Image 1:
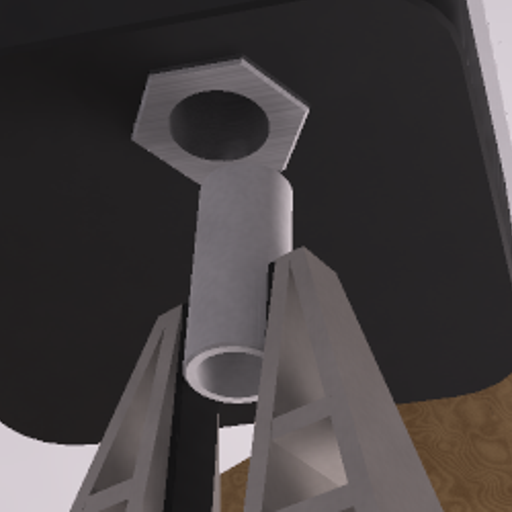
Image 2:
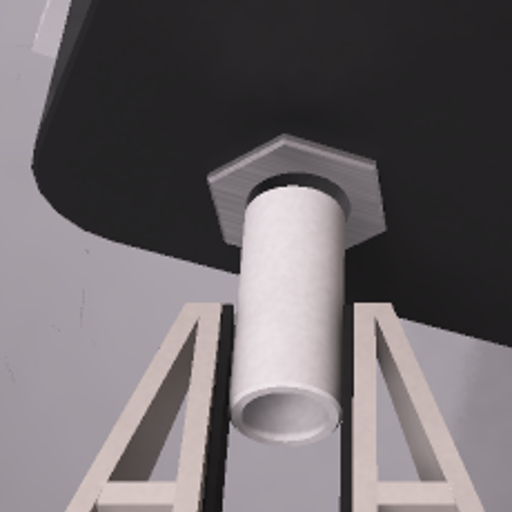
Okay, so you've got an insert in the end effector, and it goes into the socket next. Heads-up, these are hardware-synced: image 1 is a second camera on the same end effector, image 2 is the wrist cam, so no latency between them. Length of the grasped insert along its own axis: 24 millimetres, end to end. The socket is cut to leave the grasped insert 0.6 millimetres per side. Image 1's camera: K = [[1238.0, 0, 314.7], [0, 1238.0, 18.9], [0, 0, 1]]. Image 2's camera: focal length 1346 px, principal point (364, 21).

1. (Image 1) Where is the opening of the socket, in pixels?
(219, 126)
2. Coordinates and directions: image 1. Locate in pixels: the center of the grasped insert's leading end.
(246, 194)
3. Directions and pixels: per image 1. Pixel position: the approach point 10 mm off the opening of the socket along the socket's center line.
(213, 192)
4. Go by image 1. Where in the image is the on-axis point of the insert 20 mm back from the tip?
(237, 343)
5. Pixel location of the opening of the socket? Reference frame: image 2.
(298, 207)
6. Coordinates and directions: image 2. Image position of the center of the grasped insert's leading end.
(294, 219)
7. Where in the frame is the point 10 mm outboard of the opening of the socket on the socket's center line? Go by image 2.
(294, 279)
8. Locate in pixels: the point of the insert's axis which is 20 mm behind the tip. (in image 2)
(286, 382)
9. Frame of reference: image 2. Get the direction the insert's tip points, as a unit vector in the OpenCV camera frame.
[0.00, -0.66, 0.75]
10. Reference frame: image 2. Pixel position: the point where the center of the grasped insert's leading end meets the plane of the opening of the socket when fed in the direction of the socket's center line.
(297, 174)
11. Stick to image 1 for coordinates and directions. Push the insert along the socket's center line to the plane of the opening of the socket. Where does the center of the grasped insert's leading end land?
(248, 153)
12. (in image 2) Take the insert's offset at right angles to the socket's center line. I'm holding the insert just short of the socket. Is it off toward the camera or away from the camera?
It's off toward the camera.
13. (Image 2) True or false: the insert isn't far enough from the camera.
True
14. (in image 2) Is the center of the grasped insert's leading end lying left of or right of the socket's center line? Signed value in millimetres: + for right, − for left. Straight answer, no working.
0
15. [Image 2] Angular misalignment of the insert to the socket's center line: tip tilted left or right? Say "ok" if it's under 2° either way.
ok
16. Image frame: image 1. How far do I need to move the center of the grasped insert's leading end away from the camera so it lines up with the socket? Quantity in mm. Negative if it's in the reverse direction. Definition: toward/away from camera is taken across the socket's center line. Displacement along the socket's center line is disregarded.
-4
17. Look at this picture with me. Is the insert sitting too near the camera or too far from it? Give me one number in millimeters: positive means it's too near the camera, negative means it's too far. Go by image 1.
-4 mm
